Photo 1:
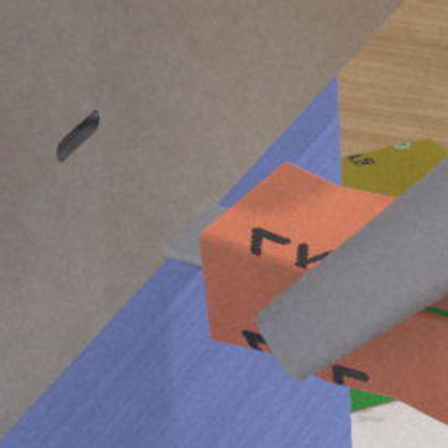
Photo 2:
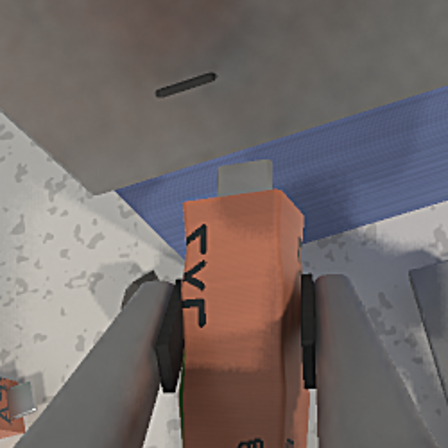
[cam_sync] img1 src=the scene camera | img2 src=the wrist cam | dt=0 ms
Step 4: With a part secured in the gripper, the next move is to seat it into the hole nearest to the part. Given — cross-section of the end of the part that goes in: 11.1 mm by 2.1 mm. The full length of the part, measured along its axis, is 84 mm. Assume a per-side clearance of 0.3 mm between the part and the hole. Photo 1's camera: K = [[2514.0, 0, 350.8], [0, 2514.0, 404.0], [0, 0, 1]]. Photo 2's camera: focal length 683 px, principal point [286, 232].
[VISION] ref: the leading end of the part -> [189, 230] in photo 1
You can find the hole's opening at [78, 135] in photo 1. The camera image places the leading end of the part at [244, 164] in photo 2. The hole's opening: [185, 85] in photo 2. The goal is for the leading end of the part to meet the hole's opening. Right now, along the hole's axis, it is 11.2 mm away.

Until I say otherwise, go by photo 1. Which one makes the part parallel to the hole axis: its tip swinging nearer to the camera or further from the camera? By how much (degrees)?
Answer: Nearer, 10 degrees
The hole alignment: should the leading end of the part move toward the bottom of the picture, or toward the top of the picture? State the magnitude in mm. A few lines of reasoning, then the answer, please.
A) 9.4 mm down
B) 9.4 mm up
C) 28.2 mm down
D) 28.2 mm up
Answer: Tip at [189, 230], hole at [78, 135]
Gap along the axis ≈ 11.2 mm
Pushed straight in, it lands at [106, 218]
Its miss has a component of 77.8 px toward the bottom of the picture
Scale that way ≈ 8.28 px/mm
Offset = 77.8 / 8.28 = 9.4 mm
Answer: B
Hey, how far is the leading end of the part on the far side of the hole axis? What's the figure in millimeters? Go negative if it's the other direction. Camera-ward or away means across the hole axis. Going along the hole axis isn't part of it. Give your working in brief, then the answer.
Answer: Photo 1: tip at [189, 230], hole at [78, 135]
Photo 2: tip at [244, 164], hole at [185, 85]
Let g be the gap along the axis, d the offset away from photo 1's camera, and s the offset downward in photo 1
s ≈ 9.4 mm
In photo 1 it looks 14.7 mm out along the axis: 0.9 g + 0.43 d - 0.01 s = 14.7
In photo 2 it looks 7.5 mm across the axis (right is positive): 0.95 d - 0.3 s = 7.5
Solving: g = 11.2 mm, d = 10.9 mm
Answer: +10.9
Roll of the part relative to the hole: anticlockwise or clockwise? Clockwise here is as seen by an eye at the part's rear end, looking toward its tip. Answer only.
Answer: Anticlockwise
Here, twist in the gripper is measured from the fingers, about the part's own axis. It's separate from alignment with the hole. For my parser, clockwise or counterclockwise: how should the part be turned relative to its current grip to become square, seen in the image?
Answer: clockwise
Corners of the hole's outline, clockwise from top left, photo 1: [55, 145], [98, 106], [100, 127], [58, 166]
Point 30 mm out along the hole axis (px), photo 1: [313, 166]
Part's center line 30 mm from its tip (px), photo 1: [396, 300]
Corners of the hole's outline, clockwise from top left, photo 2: [152, 91], [214, 70], [218, 79], [157, 99]
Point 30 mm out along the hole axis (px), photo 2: [220, 237]
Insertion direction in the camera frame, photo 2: [-0.24, -0.89, 0.39]
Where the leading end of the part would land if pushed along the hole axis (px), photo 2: [232, 115]
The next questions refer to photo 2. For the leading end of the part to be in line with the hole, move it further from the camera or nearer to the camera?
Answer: Nearer
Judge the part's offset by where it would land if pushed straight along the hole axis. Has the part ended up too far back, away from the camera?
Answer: Yes
